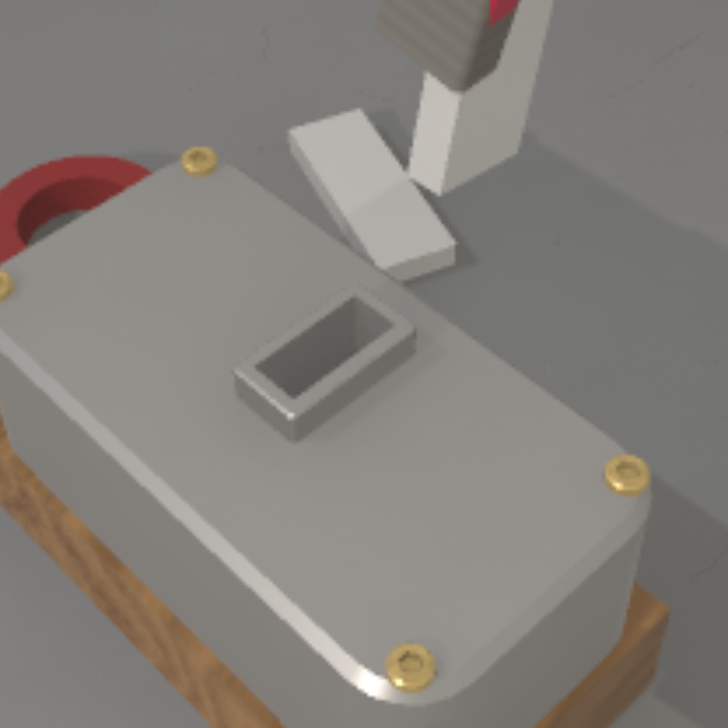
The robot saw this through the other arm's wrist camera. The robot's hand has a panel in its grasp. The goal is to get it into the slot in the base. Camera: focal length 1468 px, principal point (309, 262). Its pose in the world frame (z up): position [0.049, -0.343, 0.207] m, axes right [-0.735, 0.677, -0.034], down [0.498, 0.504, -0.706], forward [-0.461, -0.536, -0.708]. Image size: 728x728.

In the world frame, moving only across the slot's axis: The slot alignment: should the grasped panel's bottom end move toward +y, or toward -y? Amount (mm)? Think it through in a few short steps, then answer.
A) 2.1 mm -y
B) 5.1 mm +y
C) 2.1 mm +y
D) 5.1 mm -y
Move to the right ≈ -18.4 mm, along [-0.70, 0.71, 0.00]
Move further from the camera ≈ -15.7 mm, along [-0.71, -0.70, 0.00]
y: -18.4 × 0.71 + -15.7 × -0.7 = -2.1 mm
So: A

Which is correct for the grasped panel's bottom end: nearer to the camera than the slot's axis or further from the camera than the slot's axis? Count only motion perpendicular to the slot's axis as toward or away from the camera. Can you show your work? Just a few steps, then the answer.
Tip at (463, 165), slot at (325, 345)
Gap along the axis ≈ 19.0 mm
Pushed straight in, it lands at (457, 265)
Its miss has a component of 81.9 px further from the camera
Scale that way ≈ 5.21 px/mm
Offset = 81.9 / 5.21 = 15.7 mm
So: Further

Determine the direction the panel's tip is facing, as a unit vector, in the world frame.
[0.19, 0.00, -0.98]

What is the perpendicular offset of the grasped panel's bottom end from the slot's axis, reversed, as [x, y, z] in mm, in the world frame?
[24.1, -2.0, 0.0]

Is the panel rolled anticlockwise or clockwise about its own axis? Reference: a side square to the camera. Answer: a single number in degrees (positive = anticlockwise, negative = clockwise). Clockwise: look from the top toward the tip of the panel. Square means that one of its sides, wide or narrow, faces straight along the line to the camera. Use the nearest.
-33

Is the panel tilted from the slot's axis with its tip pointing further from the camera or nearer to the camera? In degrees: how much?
Nearer, 8°

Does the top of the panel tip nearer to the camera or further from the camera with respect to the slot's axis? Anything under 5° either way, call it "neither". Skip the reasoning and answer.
Further

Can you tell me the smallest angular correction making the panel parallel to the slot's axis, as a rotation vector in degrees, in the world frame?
[0, 11, 0]

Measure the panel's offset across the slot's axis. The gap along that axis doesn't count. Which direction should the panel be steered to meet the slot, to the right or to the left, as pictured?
It should be steered to the left.

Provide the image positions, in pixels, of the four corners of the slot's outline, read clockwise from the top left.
(253, 366), (355, 295), (395, 325), (293, 399)

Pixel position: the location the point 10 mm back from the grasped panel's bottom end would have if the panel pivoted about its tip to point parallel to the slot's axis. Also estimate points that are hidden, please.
(466, 107)
